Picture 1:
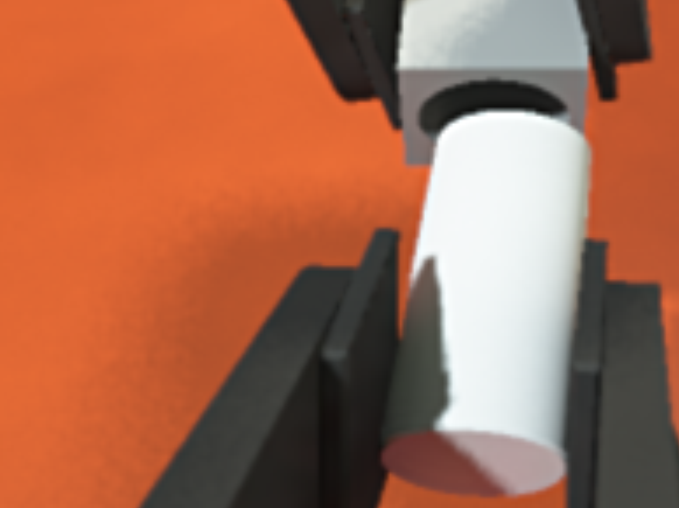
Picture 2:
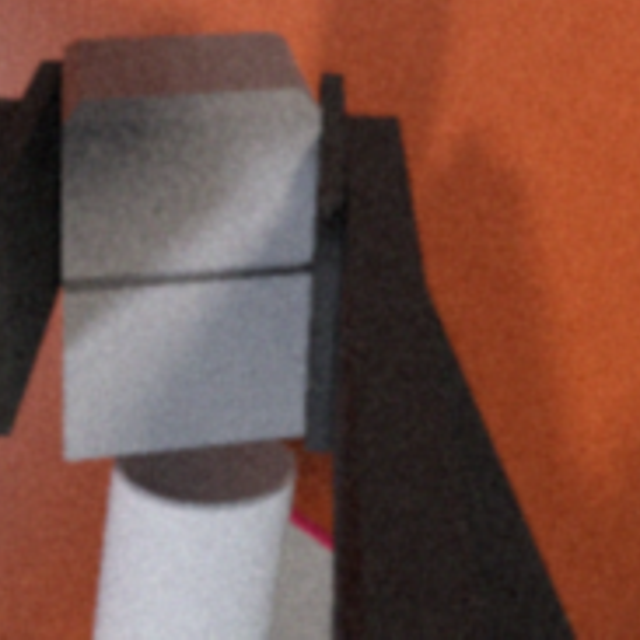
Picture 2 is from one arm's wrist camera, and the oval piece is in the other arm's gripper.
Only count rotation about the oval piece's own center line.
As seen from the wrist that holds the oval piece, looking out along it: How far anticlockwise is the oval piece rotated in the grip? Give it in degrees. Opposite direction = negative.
0
